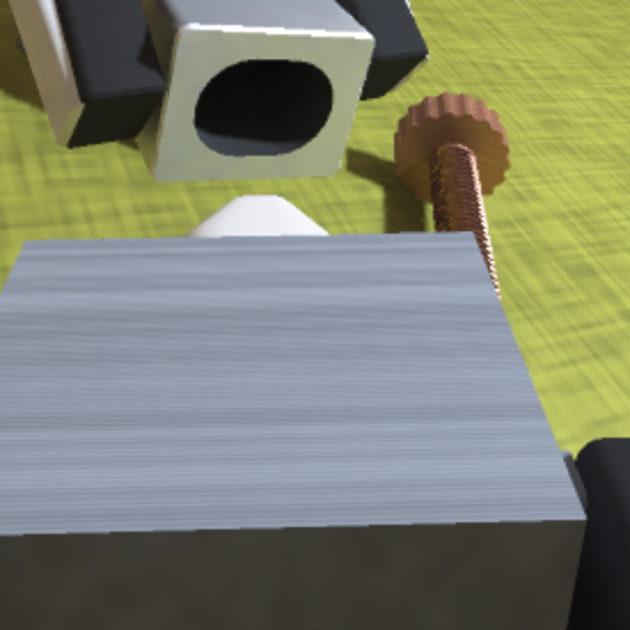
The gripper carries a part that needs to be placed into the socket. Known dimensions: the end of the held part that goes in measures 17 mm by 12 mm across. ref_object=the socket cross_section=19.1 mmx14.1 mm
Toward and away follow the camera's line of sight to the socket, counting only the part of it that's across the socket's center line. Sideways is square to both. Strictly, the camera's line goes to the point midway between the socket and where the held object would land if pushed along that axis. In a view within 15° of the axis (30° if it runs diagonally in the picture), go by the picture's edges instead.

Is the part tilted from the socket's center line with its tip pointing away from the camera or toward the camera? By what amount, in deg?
15° away
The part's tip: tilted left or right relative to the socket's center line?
right
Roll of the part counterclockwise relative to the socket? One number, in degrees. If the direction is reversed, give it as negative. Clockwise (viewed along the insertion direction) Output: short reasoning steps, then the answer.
Across its tip, its midline runs from (221, 219) to (295, 217)
Matched to the socket, that would run from (221, 211) to (294, 224)
So it's rolled about 13° counterclockwise
Final answer: +13
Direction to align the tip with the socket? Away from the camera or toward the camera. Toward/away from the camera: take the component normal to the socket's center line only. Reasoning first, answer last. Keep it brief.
Tip at (258, 218), socket at (266, 109)
Gap along the axis ≈ 20.8 mm
Pushed straight in, it lands at (200, 116)
Its miss has a component of 29.5 px toward the camera
Scale that way ≈ 6.43 px/mm
Offset = 29.5 / 6.43 = 4.6 mm
Final answer: away
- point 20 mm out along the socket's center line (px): (331, 201)
